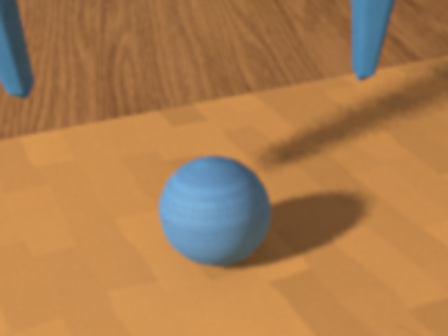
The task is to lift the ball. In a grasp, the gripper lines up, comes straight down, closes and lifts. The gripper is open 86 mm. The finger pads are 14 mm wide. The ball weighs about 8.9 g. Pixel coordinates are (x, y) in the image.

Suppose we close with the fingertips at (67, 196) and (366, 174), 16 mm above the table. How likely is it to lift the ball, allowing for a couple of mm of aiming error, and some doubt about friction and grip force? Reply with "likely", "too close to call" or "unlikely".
too close to call
